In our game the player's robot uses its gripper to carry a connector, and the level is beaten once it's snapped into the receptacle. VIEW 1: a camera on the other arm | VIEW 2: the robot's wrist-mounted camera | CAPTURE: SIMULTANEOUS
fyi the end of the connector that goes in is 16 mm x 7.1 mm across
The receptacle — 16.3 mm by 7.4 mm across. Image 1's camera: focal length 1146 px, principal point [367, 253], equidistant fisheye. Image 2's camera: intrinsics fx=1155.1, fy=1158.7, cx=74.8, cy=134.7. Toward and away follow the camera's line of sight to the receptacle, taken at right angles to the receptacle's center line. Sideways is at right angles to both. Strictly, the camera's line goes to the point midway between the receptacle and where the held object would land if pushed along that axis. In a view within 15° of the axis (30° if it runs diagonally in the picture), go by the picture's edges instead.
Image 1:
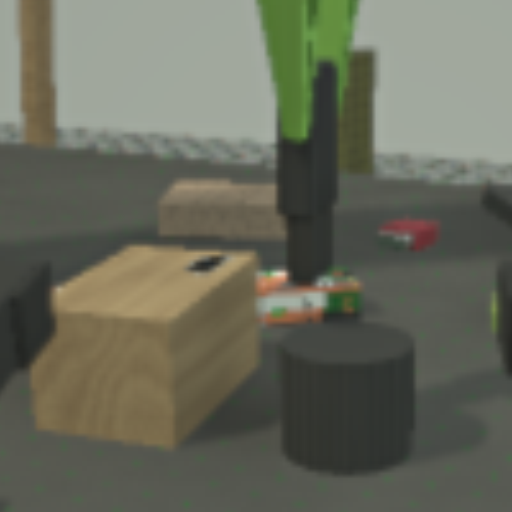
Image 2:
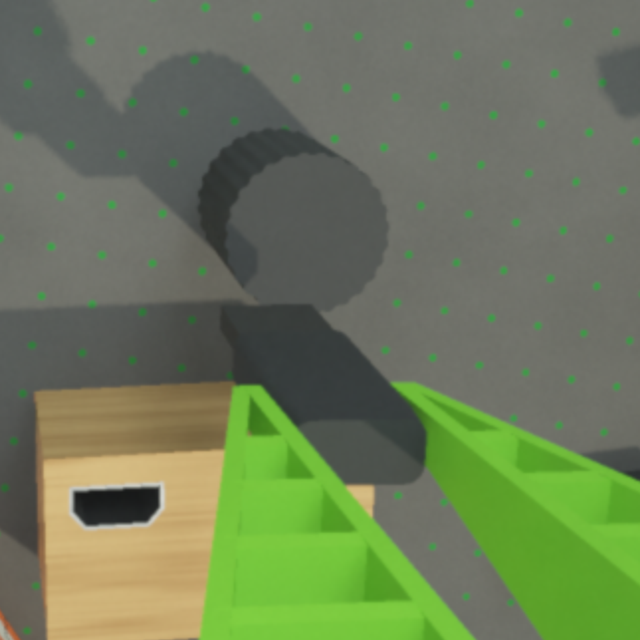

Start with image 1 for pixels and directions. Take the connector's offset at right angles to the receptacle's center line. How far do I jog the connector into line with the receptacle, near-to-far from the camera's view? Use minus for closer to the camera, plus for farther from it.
+36.2 mm
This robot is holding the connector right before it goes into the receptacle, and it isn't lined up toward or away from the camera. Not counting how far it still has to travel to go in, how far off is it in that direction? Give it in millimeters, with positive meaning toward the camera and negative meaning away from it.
+36.2 mm
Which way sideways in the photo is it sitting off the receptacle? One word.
right
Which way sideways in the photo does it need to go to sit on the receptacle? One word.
left
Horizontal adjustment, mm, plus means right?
-25.3 mm
